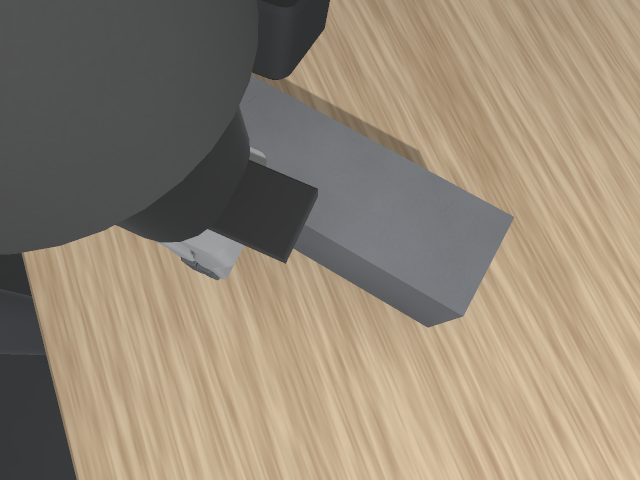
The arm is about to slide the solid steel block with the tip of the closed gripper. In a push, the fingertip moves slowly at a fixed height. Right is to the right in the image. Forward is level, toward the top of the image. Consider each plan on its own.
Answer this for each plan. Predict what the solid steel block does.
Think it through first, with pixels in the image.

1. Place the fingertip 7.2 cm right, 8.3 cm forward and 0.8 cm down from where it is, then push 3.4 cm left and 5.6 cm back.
Center of mass: [345, 209]
Path: [367, 99] to [302, 200]
Looking along the push, its line passes 2.4 cm right of the center of mass.
Pushing on the right turns it counterclockwise.
Answer: It slides, and turns counterclockwise by about 25° (seen from above).

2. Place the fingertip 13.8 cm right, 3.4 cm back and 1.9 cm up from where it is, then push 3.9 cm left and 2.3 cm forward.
Center of mass: [345, 209]
Path: [544, 319] to [444, 262]
The line of the push goes through the center of mass.
That leaves almost no lever to turn it.
Answer: It slides along with almost no turn.

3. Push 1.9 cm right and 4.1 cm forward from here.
Center of mass: [345, 209]
Path: [218, 249] to [261, 166]
Looking along the push, its line passes 4.7 cm left of the center of mass.
Pushing on the left turns it clockwise.
Answer: It slides, and turns clockwise by about 30° (seen from above).

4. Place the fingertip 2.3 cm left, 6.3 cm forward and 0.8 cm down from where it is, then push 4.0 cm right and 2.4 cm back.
Center of mass: [345, 209]
Path: [184, 134] to [261, 178]
The line of the push goes through the center of mass.
That leaves almost no lever to turn it.
Answer: It slides along with almost no turn.
